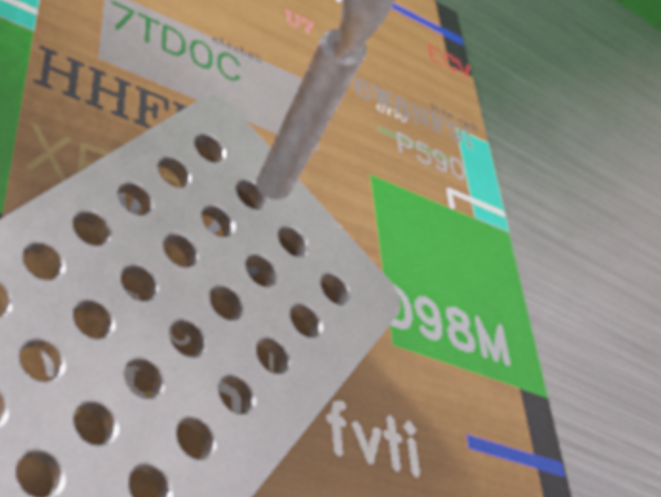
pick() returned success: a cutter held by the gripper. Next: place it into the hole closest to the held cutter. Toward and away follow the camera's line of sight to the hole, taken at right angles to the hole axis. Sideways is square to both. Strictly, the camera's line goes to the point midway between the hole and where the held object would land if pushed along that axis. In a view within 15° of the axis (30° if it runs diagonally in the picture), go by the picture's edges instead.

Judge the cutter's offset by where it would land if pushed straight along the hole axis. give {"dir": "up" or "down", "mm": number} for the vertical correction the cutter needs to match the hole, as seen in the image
{"dir": "up", "mm": 4.1}
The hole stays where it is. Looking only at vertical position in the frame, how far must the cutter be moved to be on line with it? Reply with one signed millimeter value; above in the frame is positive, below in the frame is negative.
+4.1 mm
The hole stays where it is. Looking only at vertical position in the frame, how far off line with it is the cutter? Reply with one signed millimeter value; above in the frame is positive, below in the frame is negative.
-4.1 mm
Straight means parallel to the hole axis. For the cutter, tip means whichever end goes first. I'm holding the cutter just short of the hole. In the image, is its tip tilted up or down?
Down
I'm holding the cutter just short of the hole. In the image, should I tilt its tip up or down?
Up
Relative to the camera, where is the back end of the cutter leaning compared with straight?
Toward the camera
